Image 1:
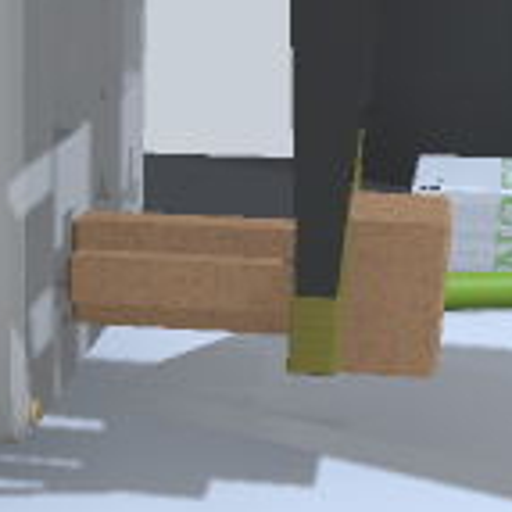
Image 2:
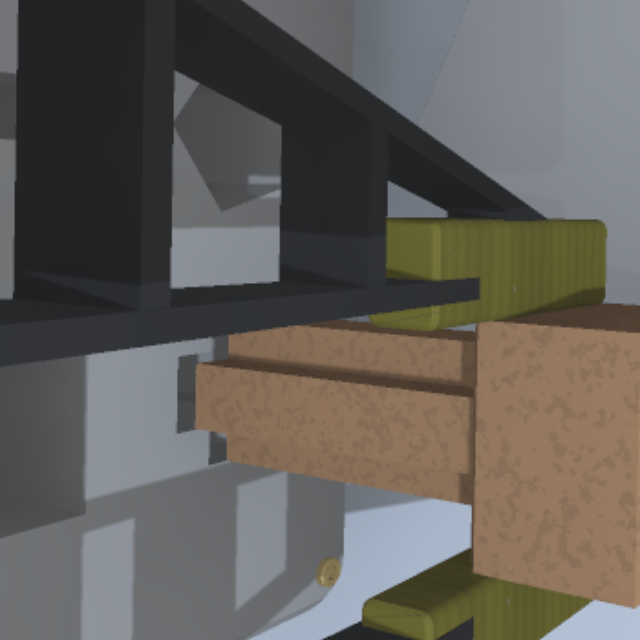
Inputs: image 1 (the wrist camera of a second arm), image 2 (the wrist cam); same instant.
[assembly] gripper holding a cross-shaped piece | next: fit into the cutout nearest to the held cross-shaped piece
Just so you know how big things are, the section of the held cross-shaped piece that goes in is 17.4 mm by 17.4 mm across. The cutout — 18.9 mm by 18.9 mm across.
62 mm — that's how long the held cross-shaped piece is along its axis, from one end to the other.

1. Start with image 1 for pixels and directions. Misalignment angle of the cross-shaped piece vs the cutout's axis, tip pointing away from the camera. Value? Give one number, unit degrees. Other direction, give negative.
0
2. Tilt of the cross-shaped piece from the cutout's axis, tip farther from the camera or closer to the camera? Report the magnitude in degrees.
0°
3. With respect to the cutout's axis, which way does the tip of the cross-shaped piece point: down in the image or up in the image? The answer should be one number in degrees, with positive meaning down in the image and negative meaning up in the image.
0
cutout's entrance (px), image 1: (67, 267)
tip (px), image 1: (74, 266)
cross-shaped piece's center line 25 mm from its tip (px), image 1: (221, 274)
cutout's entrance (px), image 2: (239, 383)
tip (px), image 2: (245, 384)
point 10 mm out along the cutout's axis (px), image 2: (298, 391)
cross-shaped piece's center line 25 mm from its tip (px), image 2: (402, 405)
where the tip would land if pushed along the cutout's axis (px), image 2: (238, 383)
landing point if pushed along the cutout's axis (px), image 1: (67, 266)
